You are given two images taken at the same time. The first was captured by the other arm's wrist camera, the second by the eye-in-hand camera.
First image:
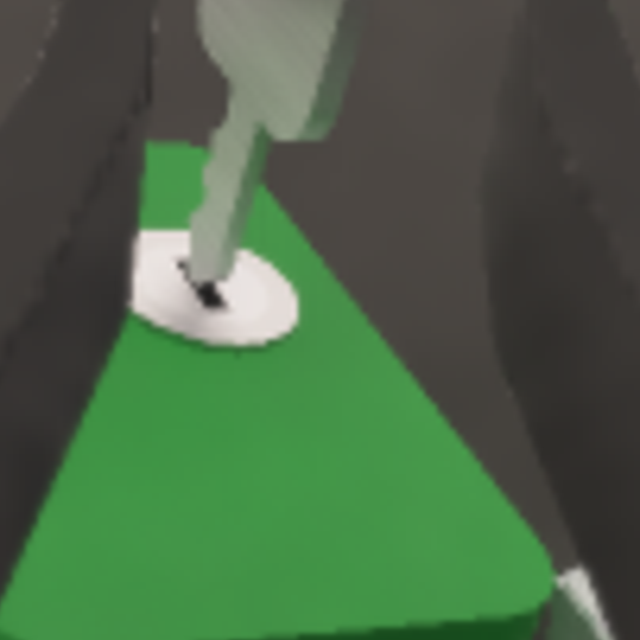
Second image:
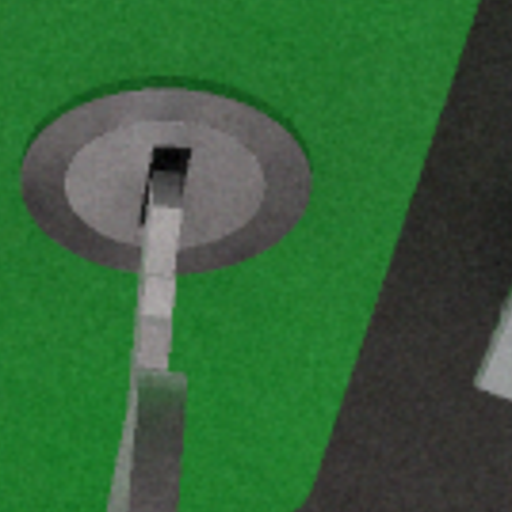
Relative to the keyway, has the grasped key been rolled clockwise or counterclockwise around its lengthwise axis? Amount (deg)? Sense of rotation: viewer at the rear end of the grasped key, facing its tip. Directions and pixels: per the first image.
0 degrees
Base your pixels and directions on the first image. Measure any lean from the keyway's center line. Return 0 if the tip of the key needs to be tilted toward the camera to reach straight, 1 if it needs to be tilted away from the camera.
0
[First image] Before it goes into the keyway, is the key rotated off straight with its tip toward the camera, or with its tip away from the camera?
It's rotated with its tip away from the camera.
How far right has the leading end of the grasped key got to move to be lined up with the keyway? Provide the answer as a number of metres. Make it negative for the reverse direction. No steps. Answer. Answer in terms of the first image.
0.0004
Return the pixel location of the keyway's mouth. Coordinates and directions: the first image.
(201, 284)
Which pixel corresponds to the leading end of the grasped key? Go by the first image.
(199, 278)
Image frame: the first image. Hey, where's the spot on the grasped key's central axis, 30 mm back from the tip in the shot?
(271, 26)
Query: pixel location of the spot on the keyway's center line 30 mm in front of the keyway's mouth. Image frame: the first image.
(278, 28)
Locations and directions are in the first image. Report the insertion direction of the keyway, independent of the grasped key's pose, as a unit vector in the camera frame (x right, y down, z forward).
[-0.24, 0.88, 0.42]
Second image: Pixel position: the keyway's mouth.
(164, 186)
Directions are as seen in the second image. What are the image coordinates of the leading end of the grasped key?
(166, 182)
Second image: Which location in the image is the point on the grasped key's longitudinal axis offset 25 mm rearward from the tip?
(140, 477)
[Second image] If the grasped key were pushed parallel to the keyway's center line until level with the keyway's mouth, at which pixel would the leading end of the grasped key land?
(166, 180)
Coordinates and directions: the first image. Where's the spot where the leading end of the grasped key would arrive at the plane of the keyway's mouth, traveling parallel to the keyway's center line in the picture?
(198, 280)
